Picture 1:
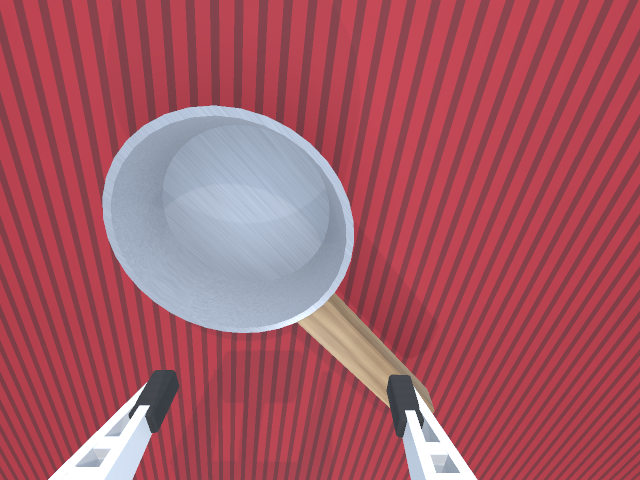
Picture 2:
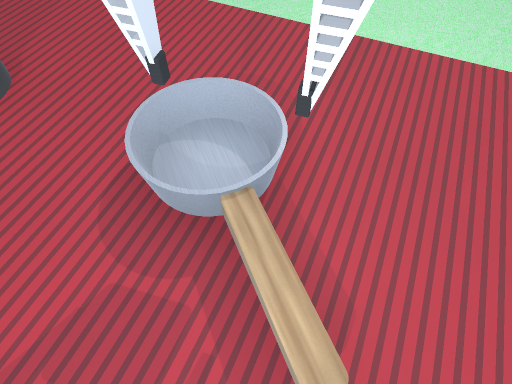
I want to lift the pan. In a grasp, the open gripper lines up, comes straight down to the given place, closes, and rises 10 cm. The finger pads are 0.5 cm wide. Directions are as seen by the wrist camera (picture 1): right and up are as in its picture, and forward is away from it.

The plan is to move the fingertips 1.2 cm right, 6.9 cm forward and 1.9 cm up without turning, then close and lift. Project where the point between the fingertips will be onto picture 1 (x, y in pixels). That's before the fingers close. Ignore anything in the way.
(319, 290)

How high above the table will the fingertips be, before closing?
2.2 cm

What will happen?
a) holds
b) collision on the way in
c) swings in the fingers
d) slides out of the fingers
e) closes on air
c
